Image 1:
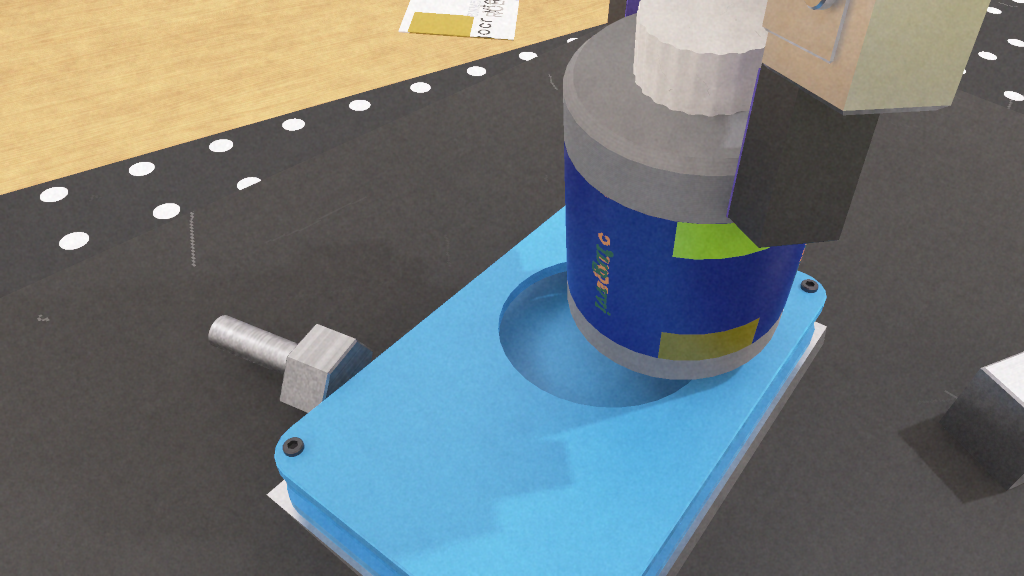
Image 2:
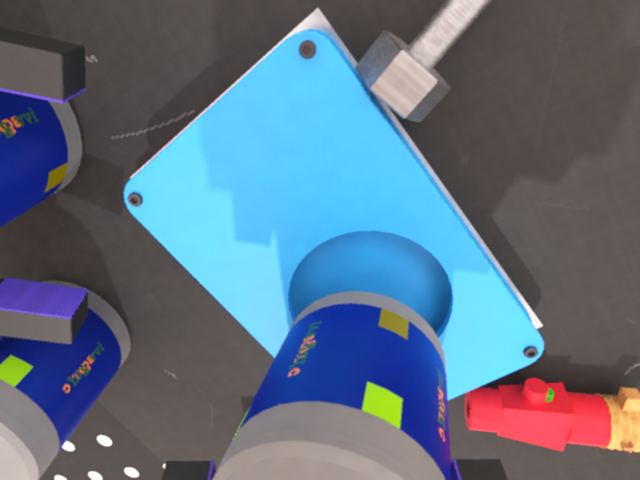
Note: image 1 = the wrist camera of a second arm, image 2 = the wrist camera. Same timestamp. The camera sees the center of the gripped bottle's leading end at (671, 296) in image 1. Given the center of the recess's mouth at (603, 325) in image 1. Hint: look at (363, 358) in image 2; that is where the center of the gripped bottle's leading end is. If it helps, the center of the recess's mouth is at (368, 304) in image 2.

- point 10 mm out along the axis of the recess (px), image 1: (606, 296)
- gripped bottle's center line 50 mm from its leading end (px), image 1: (695, 138)
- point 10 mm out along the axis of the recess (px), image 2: (368, 322)
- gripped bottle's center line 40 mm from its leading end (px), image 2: (342, 452)
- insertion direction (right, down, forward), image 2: [0.11, -0.45, 0.88]
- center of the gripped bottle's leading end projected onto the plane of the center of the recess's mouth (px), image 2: (363, 345)
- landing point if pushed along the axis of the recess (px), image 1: (668, 315)

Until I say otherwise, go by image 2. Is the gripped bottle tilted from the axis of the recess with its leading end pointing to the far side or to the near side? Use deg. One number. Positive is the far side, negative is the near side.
5

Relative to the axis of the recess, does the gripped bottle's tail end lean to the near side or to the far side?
near side

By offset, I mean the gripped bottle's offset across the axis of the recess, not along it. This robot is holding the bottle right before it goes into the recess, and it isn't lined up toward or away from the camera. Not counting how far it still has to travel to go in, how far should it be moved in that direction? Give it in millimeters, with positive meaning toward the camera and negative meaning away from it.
+17.3 mm

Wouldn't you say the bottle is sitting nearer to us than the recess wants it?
No

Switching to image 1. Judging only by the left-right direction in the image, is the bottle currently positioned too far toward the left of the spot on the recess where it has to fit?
No

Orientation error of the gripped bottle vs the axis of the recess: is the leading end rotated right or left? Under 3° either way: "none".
none
